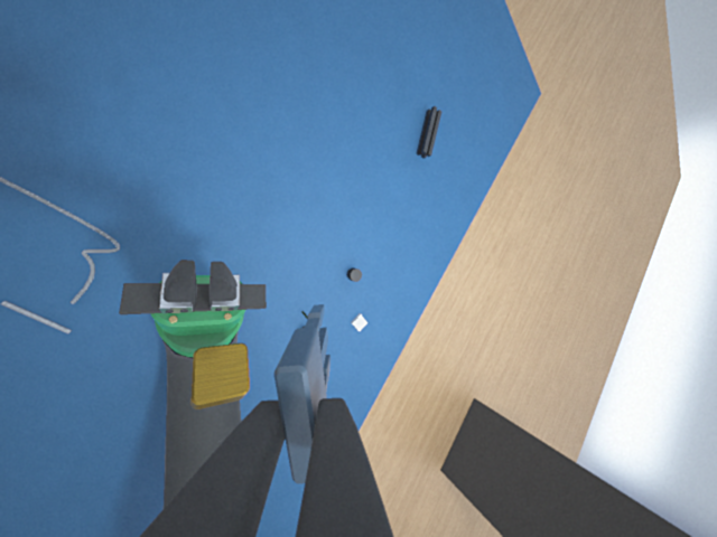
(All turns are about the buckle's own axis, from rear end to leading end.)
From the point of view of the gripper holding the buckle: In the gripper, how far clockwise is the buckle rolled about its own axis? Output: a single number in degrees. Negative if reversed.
-4
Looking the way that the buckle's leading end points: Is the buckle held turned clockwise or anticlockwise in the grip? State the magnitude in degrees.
Anticlockwise, 4 deg
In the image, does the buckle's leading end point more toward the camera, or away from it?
Away
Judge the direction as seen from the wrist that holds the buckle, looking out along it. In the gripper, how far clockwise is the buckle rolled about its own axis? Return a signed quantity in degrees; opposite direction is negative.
-4
